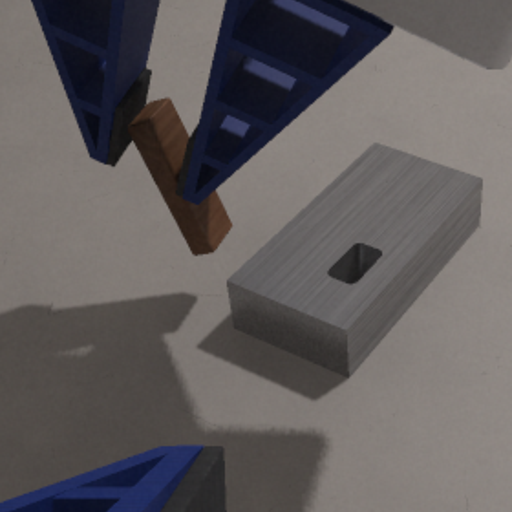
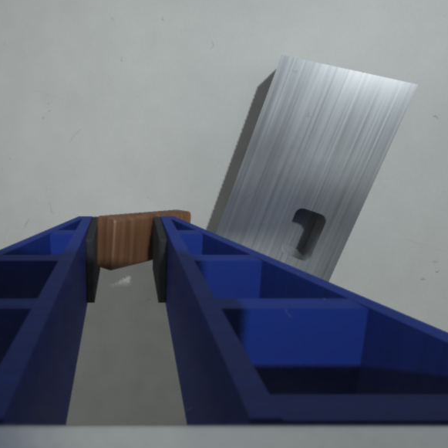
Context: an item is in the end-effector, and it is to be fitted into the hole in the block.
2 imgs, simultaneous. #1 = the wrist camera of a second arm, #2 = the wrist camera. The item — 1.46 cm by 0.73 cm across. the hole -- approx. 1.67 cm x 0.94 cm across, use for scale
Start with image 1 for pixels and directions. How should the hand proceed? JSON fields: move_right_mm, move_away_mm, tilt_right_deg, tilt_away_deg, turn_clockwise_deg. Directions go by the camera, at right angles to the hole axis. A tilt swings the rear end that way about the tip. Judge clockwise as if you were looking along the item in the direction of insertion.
{"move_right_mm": 38.0, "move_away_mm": -12.9, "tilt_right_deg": 17, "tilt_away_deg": -13, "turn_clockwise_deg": 17}
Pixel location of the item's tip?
(213, 240)
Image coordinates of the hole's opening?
(355, 263)
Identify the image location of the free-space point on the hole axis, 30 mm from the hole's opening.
(351, 172)
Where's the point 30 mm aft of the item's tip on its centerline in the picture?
(165, 145)
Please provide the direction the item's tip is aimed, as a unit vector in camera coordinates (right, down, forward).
[0.32, 0.78, 0.53]
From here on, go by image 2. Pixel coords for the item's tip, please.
(181, 230)
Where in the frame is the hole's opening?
(303, 234)
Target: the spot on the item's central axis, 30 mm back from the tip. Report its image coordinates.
(127, 238)
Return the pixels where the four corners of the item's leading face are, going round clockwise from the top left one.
(174, 209), (191, 211), (189, 252), (172, 248)
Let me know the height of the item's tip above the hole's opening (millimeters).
2 mm
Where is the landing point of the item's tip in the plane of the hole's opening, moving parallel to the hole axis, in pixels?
(182, 229)
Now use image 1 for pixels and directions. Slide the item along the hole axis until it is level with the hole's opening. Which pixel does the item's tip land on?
(214, 245)
